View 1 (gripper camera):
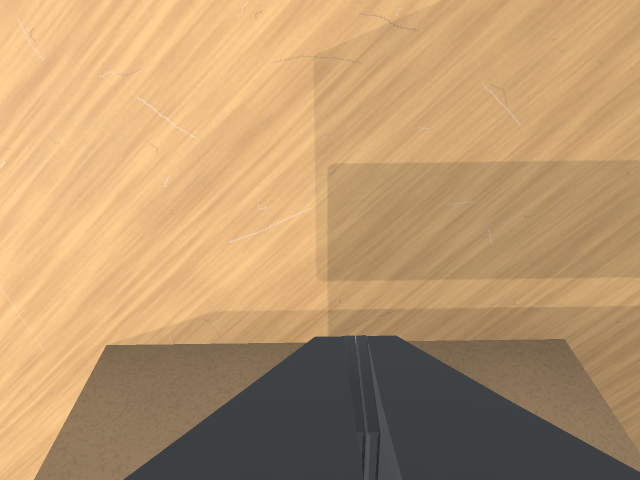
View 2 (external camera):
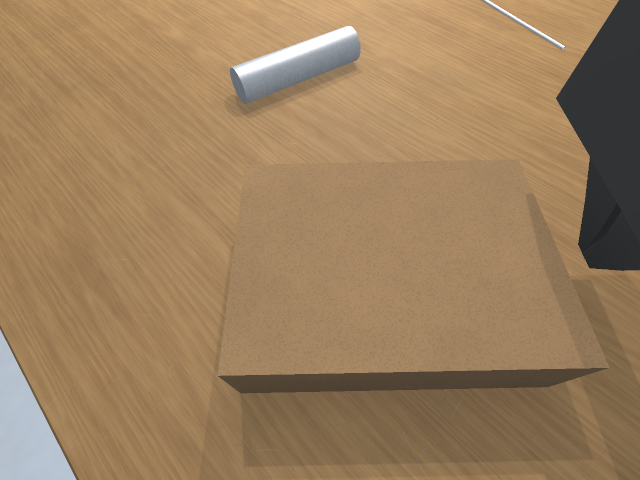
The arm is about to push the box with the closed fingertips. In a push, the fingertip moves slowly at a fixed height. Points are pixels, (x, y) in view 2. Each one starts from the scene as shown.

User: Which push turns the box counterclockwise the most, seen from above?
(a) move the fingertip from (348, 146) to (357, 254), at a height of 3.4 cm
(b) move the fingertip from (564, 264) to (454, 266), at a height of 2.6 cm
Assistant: (a)

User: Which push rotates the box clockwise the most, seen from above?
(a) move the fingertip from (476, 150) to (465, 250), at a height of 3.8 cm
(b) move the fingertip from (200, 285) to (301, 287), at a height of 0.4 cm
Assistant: (a)
